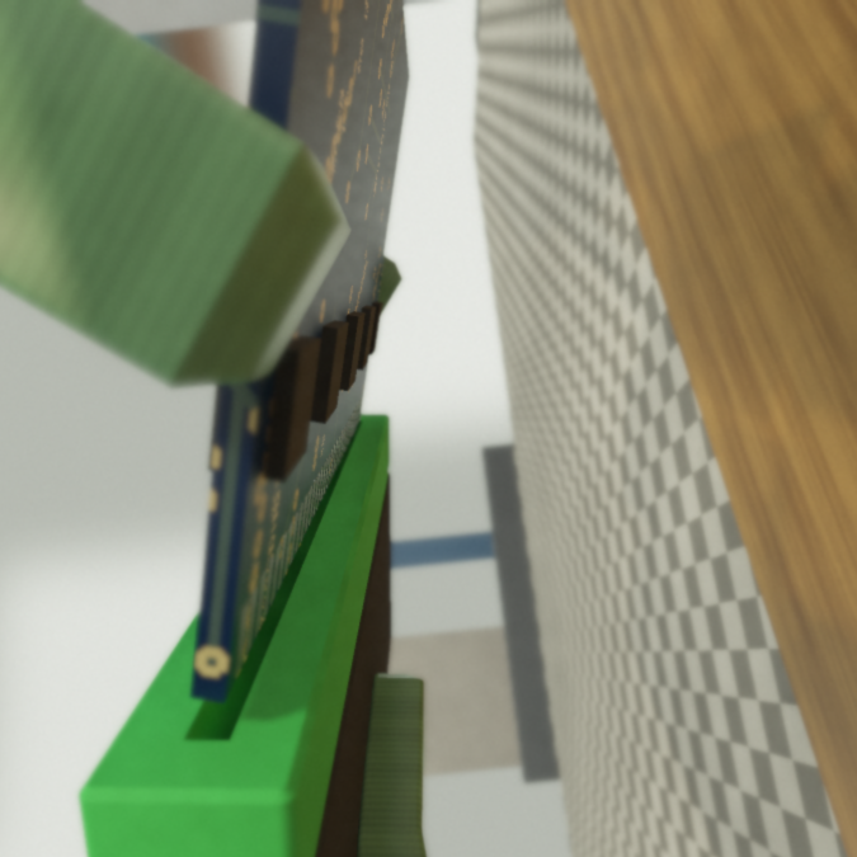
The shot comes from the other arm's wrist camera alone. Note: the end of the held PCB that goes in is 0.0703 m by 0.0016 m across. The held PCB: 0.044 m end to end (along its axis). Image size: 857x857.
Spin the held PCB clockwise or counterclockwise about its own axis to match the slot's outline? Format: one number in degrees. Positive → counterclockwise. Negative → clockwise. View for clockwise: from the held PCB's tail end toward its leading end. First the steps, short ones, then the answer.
Across its leading end, its midline runs from [310, 486] to [327, 489]
Matched to the slot, that would run from [310, 486] to [327, 489]
So it's rolled about 0°
Answer: 0
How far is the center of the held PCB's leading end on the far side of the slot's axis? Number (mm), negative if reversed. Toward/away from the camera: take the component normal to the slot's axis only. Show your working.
Leading end at [318, 487], slot at [319, 497]
Gap along the axis ≈ 1.0 mm
Pushed straight in, it lands at [319, 497]
Its miss has a component of 0.0 px away from the camera
Scale that way ≈ 3.36 px/mm
Offset = 0.0 / 3.36 = 0.0 mm
Answer: 0.0
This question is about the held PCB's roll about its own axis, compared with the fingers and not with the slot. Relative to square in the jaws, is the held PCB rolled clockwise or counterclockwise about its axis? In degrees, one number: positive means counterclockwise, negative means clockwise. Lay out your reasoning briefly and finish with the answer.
Across its leading end, its midline runs from [310, 486] to [327, 489]
Square in the fingers, that would run from [310, 486] to [327, 489]
So it's rolled about 0°
Answer: 0
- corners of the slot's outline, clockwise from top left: [347, 419], [363, 419], [234, 729], [189, 728]
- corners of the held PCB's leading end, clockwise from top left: [348, 417], [360, 419], [232, 689], [198, 684]
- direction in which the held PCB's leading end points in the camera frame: [-0.16, 0.96, 0.24]
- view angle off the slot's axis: 72°
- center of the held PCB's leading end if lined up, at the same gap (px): [318, 487]
